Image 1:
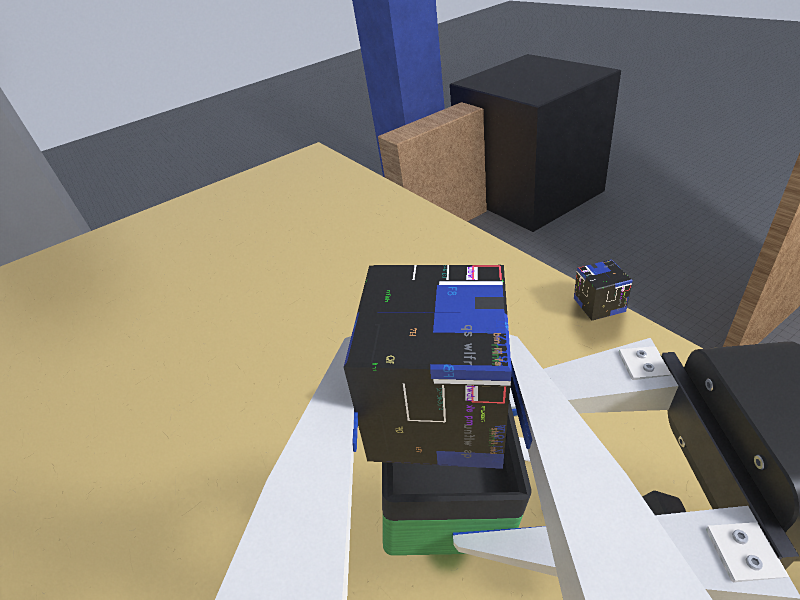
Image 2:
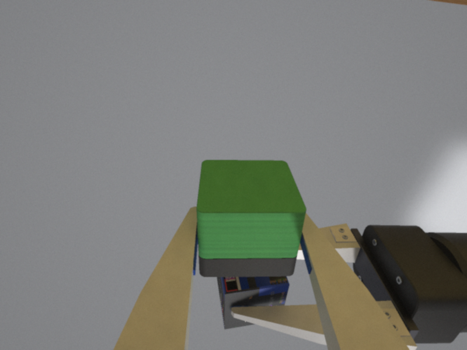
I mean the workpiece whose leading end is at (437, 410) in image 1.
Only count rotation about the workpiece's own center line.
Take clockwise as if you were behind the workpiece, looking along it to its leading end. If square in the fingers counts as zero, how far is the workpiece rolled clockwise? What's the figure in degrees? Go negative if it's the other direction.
+8
